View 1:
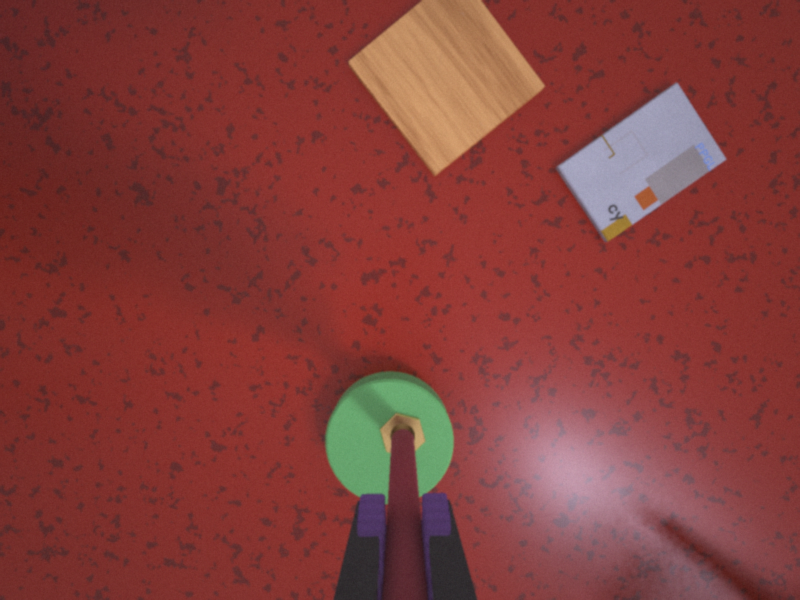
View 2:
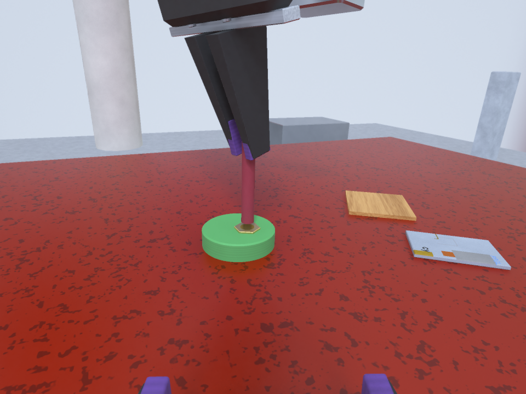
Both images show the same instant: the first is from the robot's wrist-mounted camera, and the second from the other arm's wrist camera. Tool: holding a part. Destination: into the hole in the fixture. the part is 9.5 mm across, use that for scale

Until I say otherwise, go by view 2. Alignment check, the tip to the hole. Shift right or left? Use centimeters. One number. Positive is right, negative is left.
-0.01
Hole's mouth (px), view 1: (402, 436)
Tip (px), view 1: (402, 440)
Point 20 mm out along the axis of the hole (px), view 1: (403, 459)
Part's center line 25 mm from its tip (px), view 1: (403, 472)
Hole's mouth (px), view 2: (247, 226)
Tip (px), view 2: (247, 221)
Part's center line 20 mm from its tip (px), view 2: (247, 196)
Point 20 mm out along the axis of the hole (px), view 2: (247, 202)
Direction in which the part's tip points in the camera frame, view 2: [-0.03, 0.94, 0.34]
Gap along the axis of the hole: 0.44 cm
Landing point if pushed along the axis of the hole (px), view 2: (247, 226)
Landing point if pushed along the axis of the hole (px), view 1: (402, 435)
